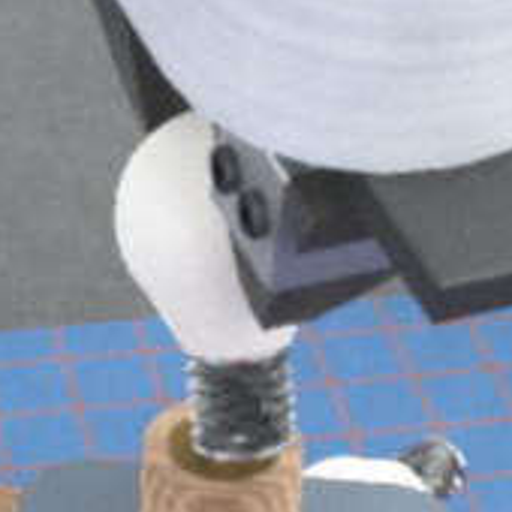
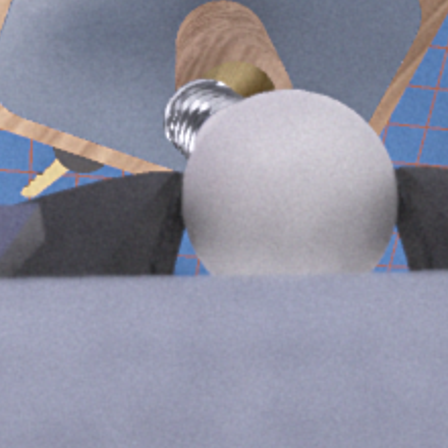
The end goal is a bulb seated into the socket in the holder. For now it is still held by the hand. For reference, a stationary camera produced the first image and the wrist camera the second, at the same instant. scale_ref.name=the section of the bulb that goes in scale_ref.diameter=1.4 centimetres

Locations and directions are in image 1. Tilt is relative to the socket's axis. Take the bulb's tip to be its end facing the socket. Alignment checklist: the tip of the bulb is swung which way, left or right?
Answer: right
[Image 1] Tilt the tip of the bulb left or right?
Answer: Left
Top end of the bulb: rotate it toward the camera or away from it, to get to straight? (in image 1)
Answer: Toward
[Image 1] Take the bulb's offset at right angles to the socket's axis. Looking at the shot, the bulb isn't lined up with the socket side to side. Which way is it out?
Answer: Right
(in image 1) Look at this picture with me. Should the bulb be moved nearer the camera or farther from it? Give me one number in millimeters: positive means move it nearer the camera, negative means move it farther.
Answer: -5.8 mm
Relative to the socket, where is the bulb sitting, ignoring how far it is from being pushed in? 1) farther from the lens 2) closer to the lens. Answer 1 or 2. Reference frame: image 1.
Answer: 2
